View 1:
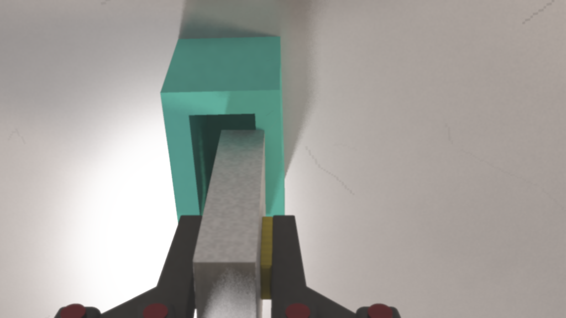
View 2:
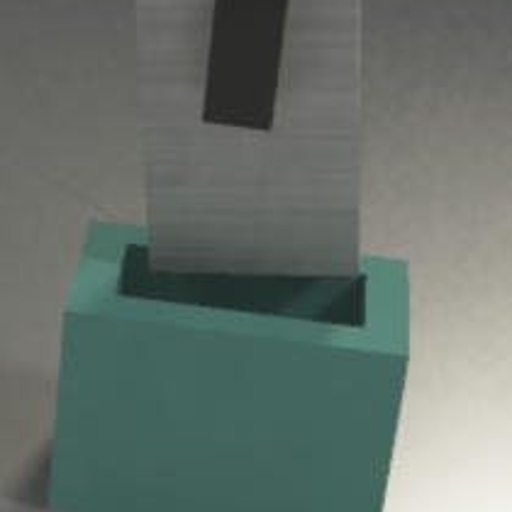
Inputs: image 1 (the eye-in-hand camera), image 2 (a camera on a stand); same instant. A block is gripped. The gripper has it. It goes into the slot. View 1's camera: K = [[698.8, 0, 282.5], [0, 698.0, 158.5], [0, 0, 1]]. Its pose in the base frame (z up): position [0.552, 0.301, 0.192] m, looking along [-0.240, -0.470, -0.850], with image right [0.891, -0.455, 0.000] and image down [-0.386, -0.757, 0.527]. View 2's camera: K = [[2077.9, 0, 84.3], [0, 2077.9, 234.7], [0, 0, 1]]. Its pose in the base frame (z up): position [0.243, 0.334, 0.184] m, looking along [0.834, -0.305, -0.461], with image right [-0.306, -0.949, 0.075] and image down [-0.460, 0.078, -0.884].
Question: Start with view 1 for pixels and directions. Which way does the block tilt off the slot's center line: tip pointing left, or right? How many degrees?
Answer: right, 1 degree
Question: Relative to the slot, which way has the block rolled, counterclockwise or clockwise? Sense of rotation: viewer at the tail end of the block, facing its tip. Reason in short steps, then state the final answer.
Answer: Across its tip, its midline runs from (223, 184) to (265, 184)
Matched to the slot, that would run from (223, 184) to (265, 183)
So it's rolled about 2° clockwise
Answer: clockwise
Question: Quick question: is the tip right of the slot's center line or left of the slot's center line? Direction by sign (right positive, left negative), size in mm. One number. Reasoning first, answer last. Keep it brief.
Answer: Tip at (244, 184), slot at (226, 175)
Gap along the axis ≈ 2.3 mm
Pushed straight in, it lands at (244, 179)
Its miss has a component of 18.3 px right
Scale that way ≈ 3.73 px/mm
Offset = 18.3 / 3.73 = 4.9 mm
Answer: 4.9
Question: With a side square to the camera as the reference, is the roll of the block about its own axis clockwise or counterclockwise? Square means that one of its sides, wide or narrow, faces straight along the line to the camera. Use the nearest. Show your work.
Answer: Across its tip, its midline runs from (223, 184) to (265, 184)
Square to the camera, that would run from (223, 181) to (265, 186)
So it's rolled about 7° counterclockwise
Answer: counterclockwise
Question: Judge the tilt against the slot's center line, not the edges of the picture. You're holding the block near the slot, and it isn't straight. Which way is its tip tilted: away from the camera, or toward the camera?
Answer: away
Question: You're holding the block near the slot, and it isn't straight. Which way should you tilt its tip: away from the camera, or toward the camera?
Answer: toward
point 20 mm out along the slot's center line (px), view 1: (221, 220)
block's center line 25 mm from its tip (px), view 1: (239, 231)
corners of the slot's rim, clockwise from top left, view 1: (188, 115), (255, 113), (261, 229), (201, 230)
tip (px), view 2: (256, 258)
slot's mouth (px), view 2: (242, 284)
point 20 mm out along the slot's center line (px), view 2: (257, 164)
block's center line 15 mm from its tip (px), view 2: (253, 168)
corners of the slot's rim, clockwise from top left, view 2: (126, 243), (366, 274), (364, 328), (113, 295)
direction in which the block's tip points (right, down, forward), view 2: [0.06, 0.90, 0.44]
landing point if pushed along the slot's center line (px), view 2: (254, 271)
